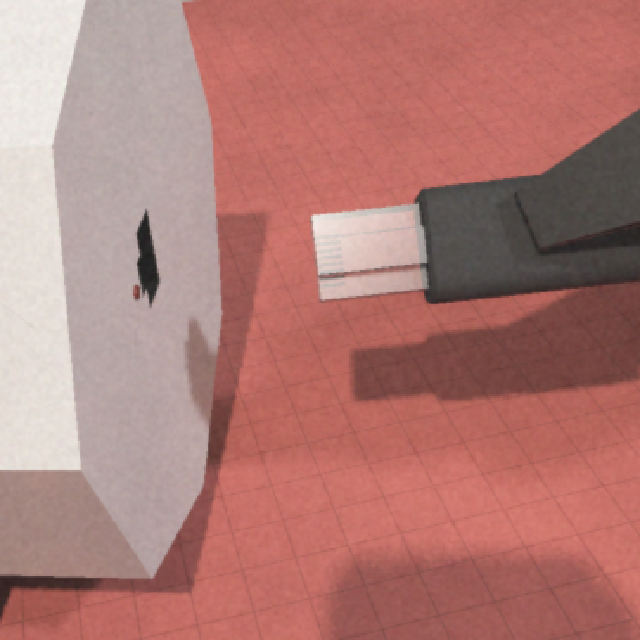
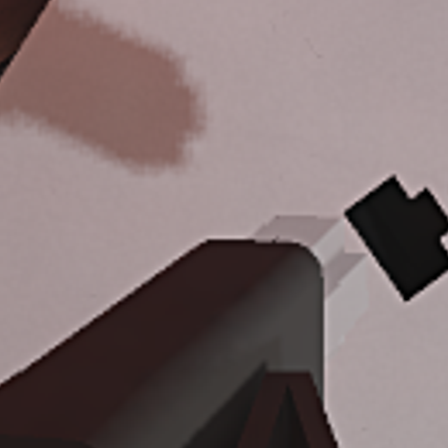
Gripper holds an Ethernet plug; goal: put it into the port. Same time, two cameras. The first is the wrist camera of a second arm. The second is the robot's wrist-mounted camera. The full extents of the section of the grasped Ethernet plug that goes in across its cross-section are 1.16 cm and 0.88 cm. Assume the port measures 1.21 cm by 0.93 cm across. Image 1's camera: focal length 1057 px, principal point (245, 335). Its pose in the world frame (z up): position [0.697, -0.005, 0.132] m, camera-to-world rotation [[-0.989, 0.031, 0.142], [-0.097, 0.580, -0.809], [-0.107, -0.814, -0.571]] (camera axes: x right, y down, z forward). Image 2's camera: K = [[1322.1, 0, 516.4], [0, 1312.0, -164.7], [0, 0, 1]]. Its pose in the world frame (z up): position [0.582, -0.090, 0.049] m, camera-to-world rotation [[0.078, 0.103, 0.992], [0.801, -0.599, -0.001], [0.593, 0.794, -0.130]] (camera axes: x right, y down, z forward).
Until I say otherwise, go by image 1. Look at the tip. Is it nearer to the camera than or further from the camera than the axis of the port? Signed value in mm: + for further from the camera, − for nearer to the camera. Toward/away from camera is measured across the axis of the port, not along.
+5
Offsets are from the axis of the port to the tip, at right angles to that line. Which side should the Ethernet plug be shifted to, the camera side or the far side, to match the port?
The camera side, 5 mm.
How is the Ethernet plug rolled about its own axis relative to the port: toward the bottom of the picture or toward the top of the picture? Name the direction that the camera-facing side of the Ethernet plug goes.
Up
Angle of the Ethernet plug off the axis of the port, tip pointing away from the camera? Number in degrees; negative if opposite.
-7
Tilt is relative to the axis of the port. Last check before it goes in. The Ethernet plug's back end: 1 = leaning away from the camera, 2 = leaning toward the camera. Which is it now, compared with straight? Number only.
1
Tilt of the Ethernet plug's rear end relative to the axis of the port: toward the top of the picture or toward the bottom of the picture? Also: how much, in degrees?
5° up
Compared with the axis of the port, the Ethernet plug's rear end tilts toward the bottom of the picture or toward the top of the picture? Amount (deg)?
5° up
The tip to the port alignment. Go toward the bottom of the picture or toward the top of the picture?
Up
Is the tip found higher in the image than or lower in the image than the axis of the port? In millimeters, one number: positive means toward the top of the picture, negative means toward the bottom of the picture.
-1
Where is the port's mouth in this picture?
(148, 258)
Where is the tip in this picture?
(314, 260)
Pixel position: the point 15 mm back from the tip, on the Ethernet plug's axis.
(422, 248)
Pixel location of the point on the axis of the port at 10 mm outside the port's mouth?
(219, 256)
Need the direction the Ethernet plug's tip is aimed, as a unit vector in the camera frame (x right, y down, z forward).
[-0.99, 0.11, 0.06]
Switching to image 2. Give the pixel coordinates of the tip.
(311, 276)
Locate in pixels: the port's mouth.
(399, 238)
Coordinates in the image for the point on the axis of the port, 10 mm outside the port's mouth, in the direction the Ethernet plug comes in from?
(386, 255)
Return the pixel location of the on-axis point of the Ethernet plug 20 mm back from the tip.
(233, 354)
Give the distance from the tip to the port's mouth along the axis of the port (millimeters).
23
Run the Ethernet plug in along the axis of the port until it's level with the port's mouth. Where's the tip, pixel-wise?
(353, 234)
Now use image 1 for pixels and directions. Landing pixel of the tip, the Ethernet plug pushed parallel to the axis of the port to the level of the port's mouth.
(157, 264)
